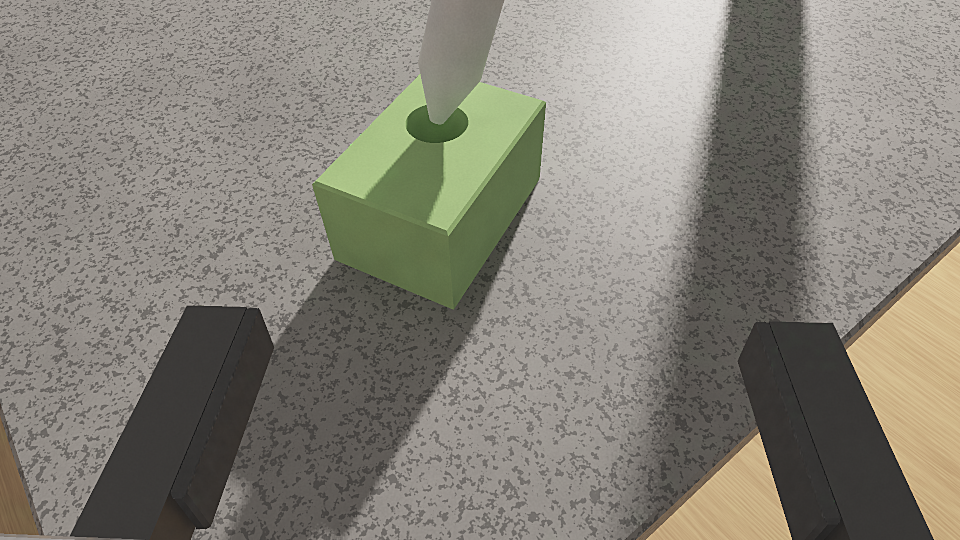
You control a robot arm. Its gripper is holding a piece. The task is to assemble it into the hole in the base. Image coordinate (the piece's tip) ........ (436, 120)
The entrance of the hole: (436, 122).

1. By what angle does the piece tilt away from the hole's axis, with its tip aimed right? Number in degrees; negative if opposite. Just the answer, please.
-17

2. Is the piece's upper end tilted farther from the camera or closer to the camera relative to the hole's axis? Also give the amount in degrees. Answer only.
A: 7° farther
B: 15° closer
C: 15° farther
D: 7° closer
A

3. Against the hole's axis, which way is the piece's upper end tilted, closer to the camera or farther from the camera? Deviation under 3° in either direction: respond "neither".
Farther

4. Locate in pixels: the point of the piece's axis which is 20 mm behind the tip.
(448, 74)

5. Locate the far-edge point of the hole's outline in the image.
(435, 103)

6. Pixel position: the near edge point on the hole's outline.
(438, 142)

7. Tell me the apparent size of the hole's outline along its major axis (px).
63

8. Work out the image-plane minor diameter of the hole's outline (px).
39

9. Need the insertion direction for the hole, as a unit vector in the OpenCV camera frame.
[0.01, 0.63, 0.78]

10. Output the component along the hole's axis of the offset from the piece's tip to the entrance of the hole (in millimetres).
1.1

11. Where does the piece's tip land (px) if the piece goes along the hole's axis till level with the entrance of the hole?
(437, 122)

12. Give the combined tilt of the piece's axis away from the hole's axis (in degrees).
18
